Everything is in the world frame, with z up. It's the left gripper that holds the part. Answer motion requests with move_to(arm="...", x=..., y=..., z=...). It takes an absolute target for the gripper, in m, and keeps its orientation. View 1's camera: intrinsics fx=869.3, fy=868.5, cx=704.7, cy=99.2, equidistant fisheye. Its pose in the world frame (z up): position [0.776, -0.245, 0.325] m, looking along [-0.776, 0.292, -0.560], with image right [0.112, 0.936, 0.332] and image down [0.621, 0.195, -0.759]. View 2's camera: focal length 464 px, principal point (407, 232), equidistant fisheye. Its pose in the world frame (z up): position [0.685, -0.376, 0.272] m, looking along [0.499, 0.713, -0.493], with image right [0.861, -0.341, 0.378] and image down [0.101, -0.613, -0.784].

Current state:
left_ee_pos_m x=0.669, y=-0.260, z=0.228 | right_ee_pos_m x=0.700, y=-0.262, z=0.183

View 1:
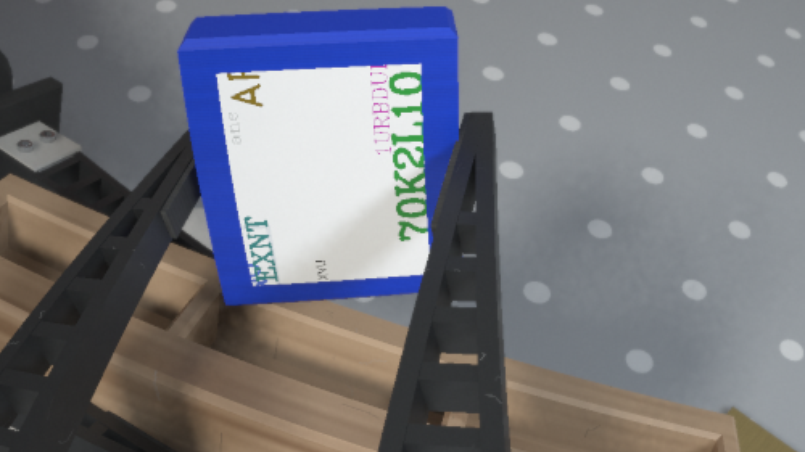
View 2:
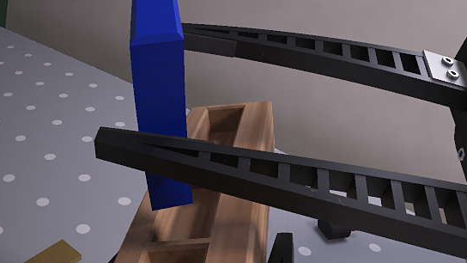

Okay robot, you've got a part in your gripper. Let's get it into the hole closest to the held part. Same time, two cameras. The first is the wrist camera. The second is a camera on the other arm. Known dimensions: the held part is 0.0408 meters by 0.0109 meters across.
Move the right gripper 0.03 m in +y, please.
move_to(arm="right", x=0.700, y=-0.232, z=0.183)
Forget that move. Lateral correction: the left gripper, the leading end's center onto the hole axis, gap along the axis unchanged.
move_to(arm="left", x=0.675, y=-0.261, z=0.230)
